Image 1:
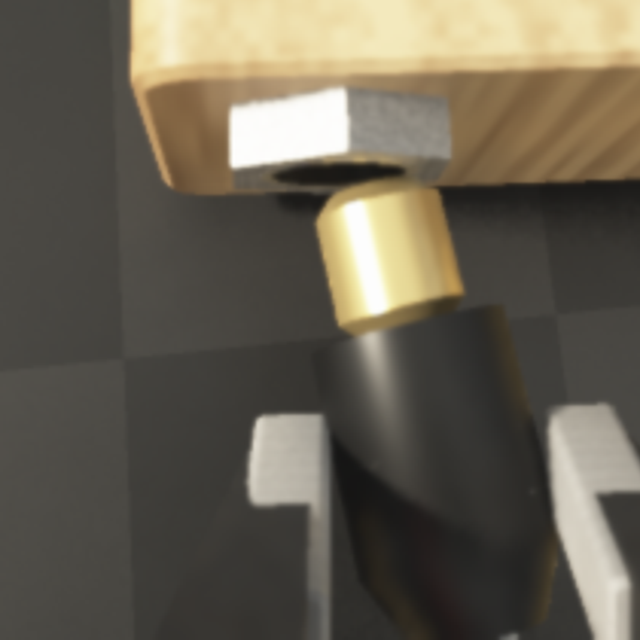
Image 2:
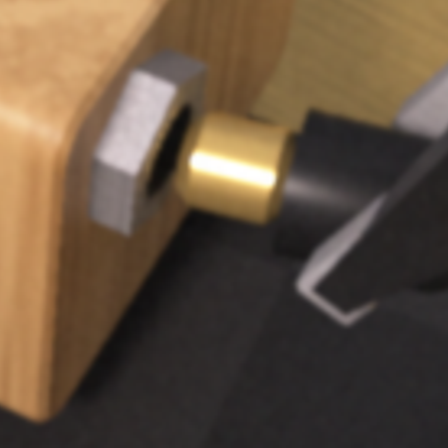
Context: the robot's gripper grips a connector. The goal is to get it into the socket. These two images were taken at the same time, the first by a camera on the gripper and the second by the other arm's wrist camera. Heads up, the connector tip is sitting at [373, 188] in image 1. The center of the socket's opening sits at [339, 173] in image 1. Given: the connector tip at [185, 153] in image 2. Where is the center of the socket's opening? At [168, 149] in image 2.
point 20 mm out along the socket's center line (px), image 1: [347, 389]
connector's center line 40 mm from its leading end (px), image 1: [476, 618]
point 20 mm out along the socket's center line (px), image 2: [314, 211]
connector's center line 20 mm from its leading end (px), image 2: [337, 192]
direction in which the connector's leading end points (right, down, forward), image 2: [-0.97, -0.24, 0.10]
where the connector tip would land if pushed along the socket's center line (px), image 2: [178, 151]
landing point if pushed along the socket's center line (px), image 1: [372, 179]

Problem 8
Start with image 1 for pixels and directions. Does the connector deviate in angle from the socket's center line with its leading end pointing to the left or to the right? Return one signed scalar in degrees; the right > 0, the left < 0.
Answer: -10.9

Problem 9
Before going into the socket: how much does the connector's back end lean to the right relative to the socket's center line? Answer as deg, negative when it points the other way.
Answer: +10.9

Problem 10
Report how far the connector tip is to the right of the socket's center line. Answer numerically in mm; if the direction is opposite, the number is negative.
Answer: +3

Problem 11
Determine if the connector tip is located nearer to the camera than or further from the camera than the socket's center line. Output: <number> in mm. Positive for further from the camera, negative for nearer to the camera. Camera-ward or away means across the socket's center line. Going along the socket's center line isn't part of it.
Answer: +4

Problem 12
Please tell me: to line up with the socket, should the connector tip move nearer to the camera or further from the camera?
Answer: nearer

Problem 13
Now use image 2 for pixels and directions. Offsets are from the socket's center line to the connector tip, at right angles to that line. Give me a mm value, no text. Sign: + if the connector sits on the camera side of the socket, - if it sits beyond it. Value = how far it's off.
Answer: -5

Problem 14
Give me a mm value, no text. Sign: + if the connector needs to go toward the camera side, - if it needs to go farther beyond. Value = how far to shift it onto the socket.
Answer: 5
